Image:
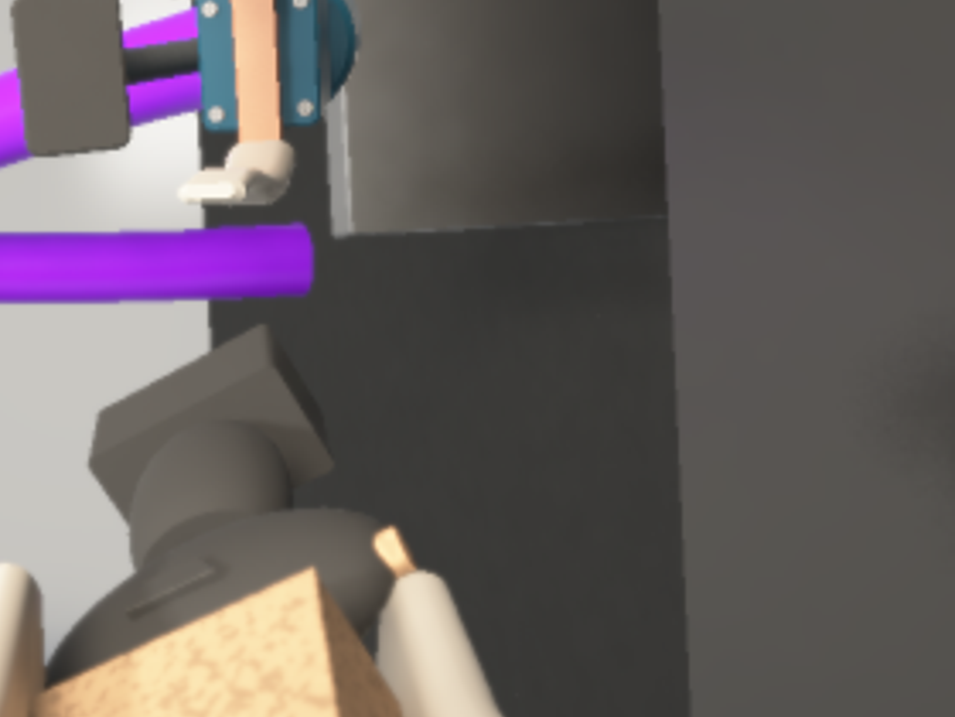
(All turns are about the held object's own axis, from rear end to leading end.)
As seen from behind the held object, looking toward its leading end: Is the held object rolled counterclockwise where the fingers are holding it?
yes

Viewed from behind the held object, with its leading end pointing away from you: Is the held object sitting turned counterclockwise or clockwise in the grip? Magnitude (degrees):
counterclockwise, 31°

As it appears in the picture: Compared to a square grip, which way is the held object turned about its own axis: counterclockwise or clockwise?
counterclockwise

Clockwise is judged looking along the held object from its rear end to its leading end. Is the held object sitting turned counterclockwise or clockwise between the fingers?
counterclockwise
